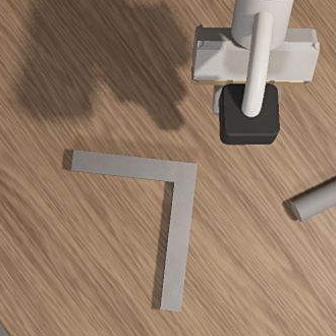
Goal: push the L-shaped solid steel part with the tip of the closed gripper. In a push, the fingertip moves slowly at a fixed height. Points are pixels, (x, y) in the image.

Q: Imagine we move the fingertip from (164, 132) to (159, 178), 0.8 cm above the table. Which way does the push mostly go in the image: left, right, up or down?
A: down

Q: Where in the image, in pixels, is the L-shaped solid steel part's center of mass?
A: (155, 207)

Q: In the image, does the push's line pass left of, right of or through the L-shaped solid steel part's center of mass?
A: Through it

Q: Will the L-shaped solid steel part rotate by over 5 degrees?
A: No
